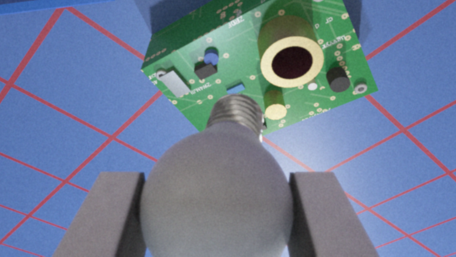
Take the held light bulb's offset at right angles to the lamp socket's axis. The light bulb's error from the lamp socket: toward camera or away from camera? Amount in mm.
Toward camera, 9 mm.
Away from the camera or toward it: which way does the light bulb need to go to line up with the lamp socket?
away
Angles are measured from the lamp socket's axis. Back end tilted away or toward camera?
toward
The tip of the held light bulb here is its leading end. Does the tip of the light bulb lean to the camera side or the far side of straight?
It leans to the far side, by 14°.
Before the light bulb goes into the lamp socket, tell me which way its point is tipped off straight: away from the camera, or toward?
Away
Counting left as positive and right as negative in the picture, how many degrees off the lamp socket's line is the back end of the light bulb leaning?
7°
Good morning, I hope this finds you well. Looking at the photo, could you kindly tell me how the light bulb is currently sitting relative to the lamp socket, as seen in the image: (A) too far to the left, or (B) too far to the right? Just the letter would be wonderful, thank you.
A
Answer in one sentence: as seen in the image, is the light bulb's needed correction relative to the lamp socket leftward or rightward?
Its needed correction is rightward.
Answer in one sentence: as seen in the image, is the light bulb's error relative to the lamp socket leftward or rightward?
Its error is leftward.
